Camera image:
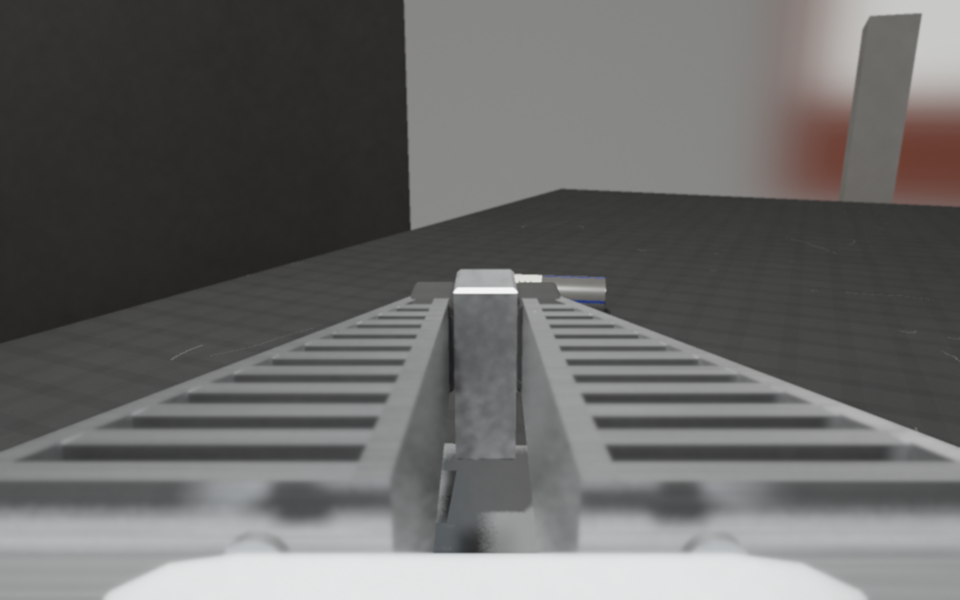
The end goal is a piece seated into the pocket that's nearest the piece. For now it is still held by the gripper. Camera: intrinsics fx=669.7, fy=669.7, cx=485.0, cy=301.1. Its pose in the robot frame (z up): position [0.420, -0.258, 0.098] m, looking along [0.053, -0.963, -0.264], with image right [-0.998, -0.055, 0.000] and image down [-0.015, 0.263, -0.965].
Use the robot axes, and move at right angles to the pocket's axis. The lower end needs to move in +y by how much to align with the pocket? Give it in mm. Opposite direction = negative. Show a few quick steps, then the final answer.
Move right ≈ -16.7 mm, along [-0.99, -0.11, 0.00]
Move away from the camera ≈ 3.0 mm, along [0.11, -0.99, 0.00]
y: -16.7 × -0.11 + 3.0 × -0.99 = -1.1 mm
=> -1.1
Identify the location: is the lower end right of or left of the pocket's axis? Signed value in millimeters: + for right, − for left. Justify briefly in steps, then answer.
Lower end at [485, 441], pocket at [416, 493]
Gap along the axis ≈ 15.0 mm
Pushed straight in, it lands at [485, 498]
Its miss has a component of 69.1 px right
Scale that way ≈ 4.14 px/mm
Offset = 69.1 / 4.14 = 16.7 mm
=> 16.7
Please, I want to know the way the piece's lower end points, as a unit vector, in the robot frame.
[0.00, 0.00, -1.00]
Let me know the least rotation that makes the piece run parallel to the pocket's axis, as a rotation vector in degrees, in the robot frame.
[0, 0, 0]
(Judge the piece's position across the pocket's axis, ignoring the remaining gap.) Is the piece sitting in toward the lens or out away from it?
in
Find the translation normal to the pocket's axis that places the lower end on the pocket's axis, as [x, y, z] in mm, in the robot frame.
[16.9, -1.0, 0.0]
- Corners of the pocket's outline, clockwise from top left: [390, 468], [456, 470], [446, 522], [370, 520]
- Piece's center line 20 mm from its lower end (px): [485, 361]
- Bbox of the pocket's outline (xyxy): [370, 468, 456, 522]
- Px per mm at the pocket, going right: 4.1
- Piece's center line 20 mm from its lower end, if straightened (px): [485, 361]
